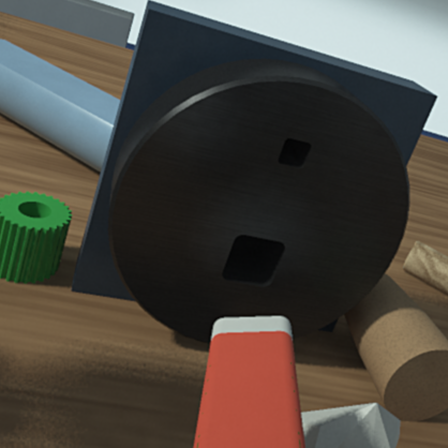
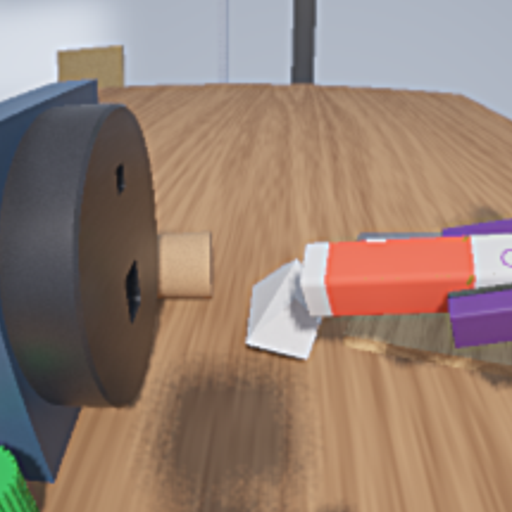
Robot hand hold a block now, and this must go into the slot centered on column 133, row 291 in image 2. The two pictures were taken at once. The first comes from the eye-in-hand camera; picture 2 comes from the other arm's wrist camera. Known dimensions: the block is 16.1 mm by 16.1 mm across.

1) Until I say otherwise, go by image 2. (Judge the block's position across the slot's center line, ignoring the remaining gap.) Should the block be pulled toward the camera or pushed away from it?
pushed
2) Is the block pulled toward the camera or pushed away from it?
pulled
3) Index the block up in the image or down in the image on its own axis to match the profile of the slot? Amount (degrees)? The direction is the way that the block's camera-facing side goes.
20.0° up
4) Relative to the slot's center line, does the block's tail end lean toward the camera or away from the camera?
toward
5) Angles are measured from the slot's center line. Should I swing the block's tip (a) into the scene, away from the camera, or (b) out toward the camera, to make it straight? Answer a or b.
b
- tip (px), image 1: [253, 353]
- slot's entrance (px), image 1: [253, 261]
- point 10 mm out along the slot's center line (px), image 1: [259, 280]
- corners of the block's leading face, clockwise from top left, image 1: [212, 318], [290, 315], [292, 388], [216, 390]
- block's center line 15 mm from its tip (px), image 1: [252, 396]
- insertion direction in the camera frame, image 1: [-0.18, -0.35, 0.92]
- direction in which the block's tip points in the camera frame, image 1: [0.01, -0.12, 0.99]
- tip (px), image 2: [309, 280]
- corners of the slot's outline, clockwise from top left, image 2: [135, 256], [141, 300], [131, 327], [124, 280]
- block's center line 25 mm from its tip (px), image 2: [397, 276]
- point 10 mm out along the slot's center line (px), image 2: [163, 291]
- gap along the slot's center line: 55.4 mm
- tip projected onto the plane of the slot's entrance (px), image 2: [117, 281]
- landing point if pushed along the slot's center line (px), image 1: [219, 219]
